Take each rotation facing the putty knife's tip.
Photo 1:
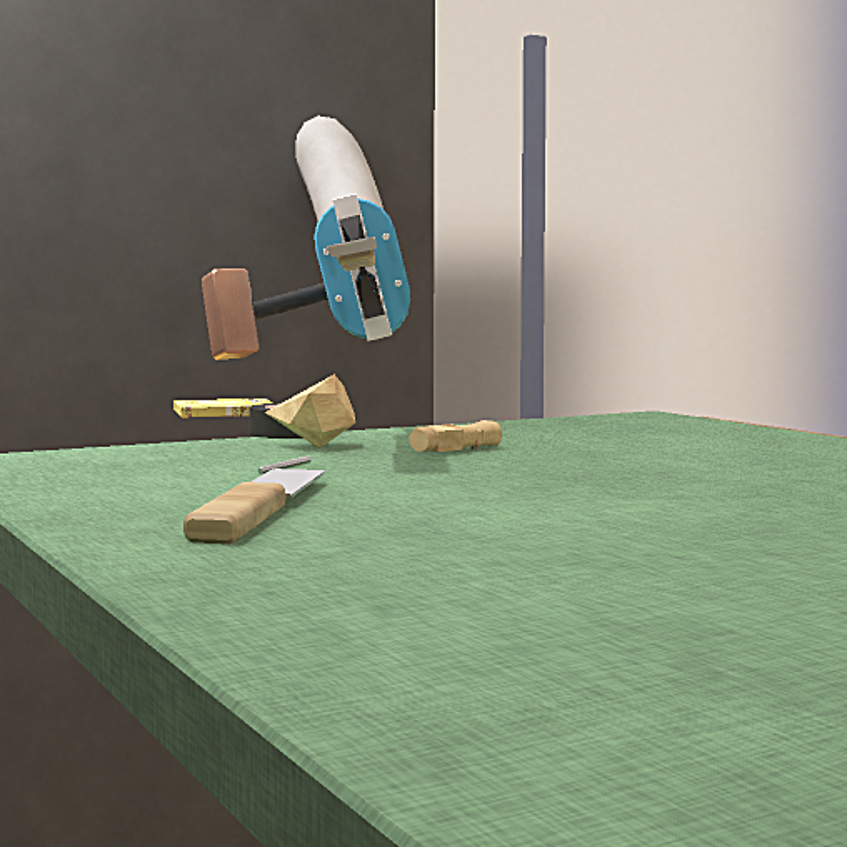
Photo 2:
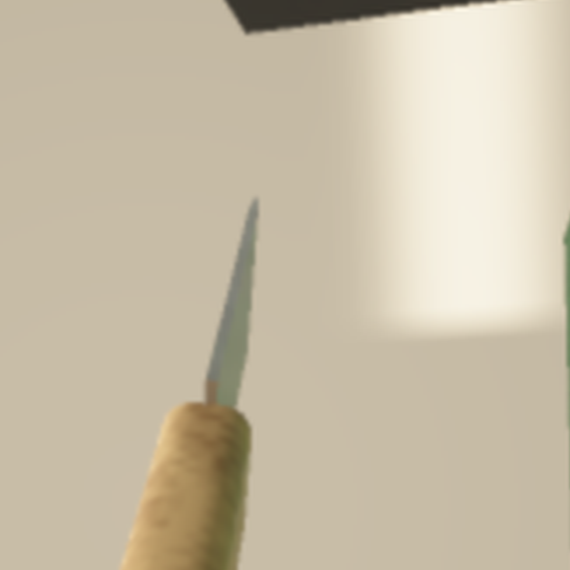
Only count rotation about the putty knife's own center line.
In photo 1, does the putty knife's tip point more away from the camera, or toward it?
toward
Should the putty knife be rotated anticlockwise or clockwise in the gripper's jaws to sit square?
anticlockwise
